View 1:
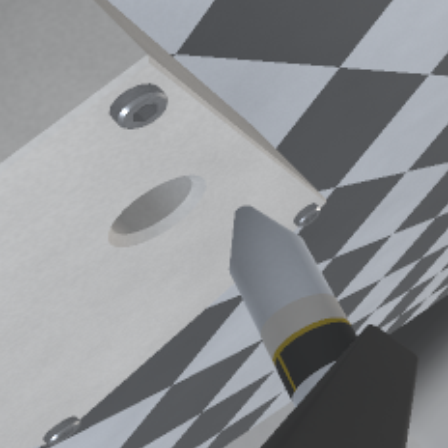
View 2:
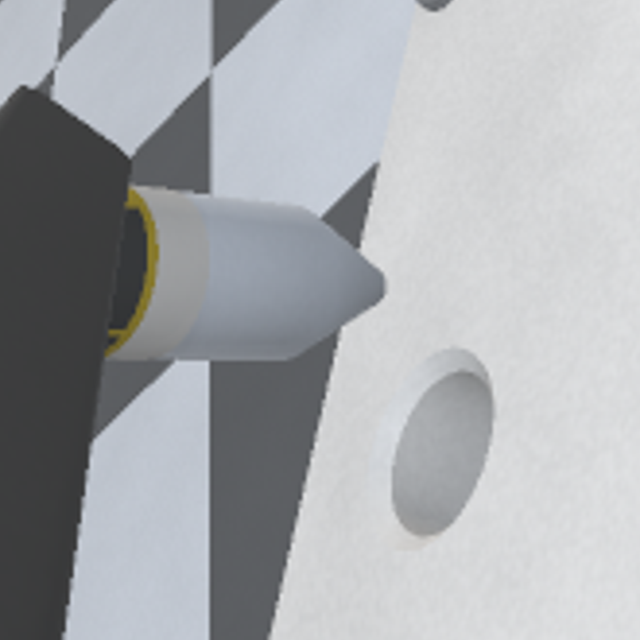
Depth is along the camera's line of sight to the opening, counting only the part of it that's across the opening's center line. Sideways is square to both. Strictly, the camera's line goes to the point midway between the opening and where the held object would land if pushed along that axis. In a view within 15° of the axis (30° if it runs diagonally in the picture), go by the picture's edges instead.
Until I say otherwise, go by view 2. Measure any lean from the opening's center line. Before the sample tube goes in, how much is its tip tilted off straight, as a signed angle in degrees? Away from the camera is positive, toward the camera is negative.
+17°
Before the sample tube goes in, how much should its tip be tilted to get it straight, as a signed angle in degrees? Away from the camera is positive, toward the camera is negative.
-17°
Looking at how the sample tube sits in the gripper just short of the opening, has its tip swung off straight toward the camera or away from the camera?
Its tip has swung 17° away from the camera.
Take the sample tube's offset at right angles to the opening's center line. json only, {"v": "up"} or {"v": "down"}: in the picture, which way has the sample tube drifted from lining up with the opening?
{"v": "up"}
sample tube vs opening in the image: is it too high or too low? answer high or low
high
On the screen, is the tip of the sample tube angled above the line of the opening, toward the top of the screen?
Yes
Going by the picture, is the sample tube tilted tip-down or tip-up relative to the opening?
tip-up
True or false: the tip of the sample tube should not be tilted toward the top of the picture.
True
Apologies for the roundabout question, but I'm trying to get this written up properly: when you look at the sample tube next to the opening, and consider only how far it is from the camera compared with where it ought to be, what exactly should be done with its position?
Move it closer to the camera
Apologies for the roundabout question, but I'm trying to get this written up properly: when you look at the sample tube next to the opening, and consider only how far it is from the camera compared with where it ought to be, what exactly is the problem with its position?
It's too far from the camera
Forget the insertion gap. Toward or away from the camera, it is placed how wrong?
Too far away from the camera
